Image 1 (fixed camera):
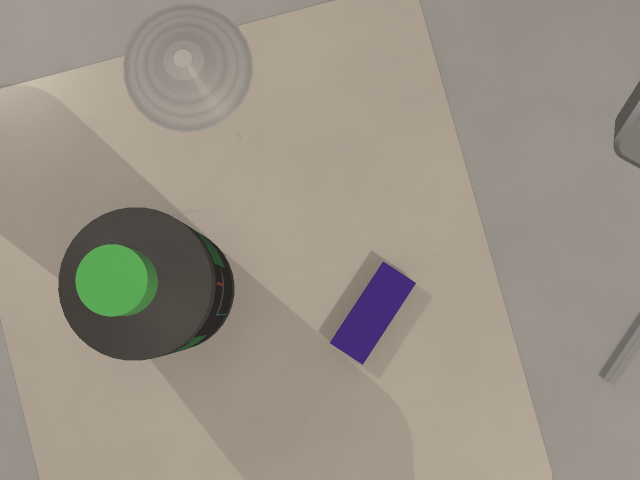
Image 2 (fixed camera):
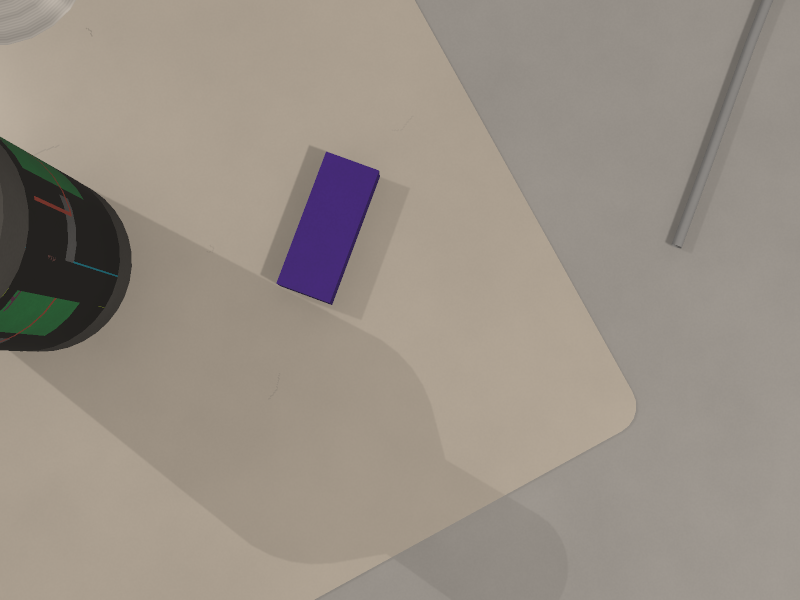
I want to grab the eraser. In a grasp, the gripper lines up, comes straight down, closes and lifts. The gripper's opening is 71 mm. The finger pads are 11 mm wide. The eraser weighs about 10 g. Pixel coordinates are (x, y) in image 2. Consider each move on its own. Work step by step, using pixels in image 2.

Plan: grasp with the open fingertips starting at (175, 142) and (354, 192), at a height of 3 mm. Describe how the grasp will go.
Way in: a finger hits the eraser at (375, 179).
Answer: A finger hits the eraser on the way in.

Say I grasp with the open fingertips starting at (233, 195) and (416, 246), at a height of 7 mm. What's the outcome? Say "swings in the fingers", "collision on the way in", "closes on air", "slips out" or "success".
Way in: clear.
The fingers overlap it by 4 mm from their tips.
Width at the pads: 21 mm
Once gripped, the pads press on it head-on.
Weight: about 10 g
Center of mass: (329, 229), 2 mm horizontally from the middle of where it's gripped
The pads can hold that.
Answer: success

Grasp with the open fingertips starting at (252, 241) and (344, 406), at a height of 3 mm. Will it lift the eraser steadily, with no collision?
Way in: clear.
The fingers overlap it by 9 mm from their tips.
They only catch its edge, so the first finger pushes it aside.
Answer: No.

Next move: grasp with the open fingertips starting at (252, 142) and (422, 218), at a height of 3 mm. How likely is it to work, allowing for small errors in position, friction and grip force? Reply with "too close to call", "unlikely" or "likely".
Way in: clear.
The fingers overlap it by 8 mm from their tips.
Width at the pads: 21 mm
Once gripped, the pads press on it about 5° from head-on.
Weight: about 10 g
Center of mass: (329, 229), 19 mm horizontally from the middle of where it's gripped
The pads can hold that.
Answer: likely

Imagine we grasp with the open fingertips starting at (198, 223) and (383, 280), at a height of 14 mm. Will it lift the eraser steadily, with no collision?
Way in: clear.
Between the pads: nothing. They close 3 mm short of it.
Answer: No

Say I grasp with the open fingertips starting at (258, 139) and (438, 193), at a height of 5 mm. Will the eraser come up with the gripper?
Way in: clear.
The fingers overlap it by 7 mm from their tips.
Width at the pads: 20 mm
Once gripped, the pads press on it head-on.
Weight: about 10 g
Center of mass: (329, 229), 24 mm horizontally from the middle of where it's gripped
The pads can hold that.
Answer: Yes.

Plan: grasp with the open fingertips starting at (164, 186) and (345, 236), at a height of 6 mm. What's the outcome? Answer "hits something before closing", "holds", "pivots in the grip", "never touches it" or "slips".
Way in: a finger hits the eraser at (359, 223).
Answer: hits something before closing

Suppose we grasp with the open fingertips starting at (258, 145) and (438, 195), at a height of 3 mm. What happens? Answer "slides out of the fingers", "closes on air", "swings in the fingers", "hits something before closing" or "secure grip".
Way in: clear.
The fingers overlap it by 9 mm from their tips.
Width at the pads: 20 mm
Once gripped, the pads press on it head-on.
Weight: about 10 g
Center of mass: (329, 229), 24 mm horizontally from the middle of where it's gripped
The pads can hold that.
Answer: secure grip
